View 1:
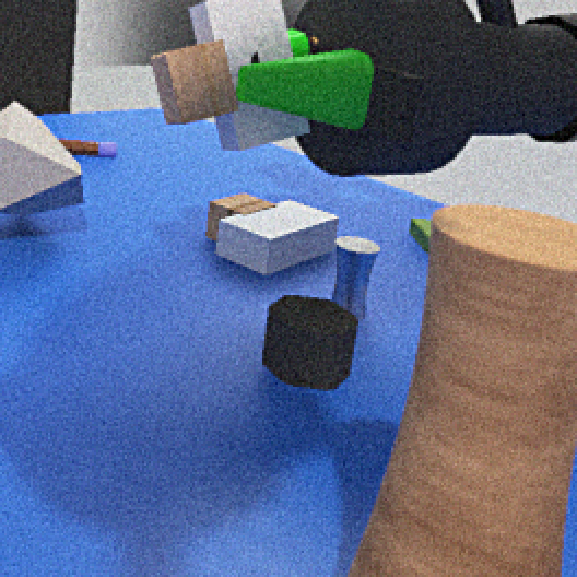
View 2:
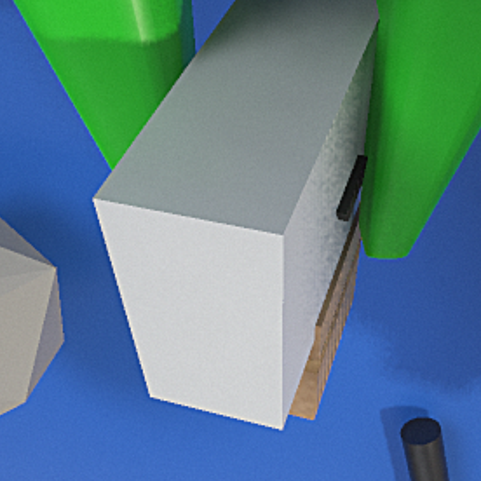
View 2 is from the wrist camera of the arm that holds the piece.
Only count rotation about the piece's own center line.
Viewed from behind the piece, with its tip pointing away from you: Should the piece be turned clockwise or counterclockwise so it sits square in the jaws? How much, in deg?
counterclockwise, 17.4°

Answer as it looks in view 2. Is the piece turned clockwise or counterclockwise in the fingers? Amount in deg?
clockwise, 17.4°
